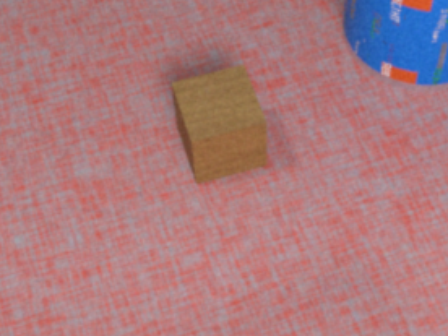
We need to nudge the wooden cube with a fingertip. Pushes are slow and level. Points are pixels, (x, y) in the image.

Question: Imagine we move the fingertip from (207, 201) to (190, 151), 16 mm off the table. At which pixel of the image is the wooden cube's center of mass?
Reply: (219, 124)

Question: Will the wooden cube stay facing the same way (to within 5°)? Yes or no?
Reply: No
